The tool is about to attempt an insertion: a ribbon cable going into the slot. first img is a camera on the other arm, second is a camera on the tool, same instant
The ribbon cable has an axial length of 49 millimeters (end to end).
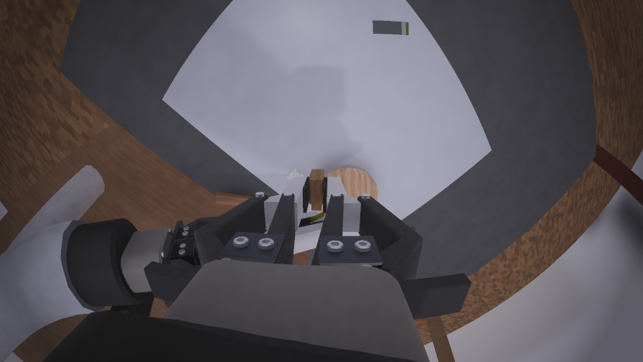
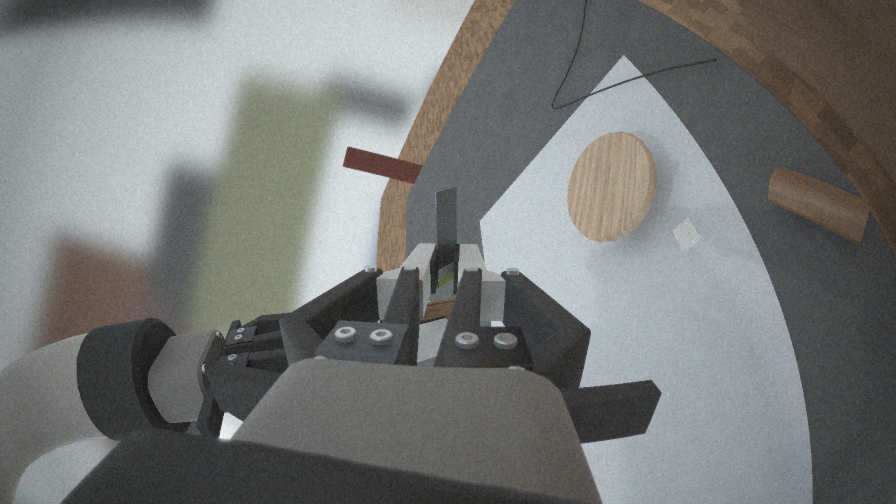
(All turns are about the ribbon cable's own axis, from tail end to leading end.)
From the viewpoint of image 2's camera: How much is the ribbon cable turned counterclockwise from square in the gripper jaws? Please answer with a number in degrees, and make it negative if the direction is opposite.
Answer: -30
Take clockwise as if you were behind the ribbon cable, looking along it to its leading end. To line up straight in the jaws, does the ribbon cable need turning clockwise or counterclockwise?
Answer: counterclockwise
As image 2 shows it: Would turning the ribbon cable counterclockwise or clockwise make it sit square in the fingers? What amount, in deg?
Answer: counterclockwise, 30°
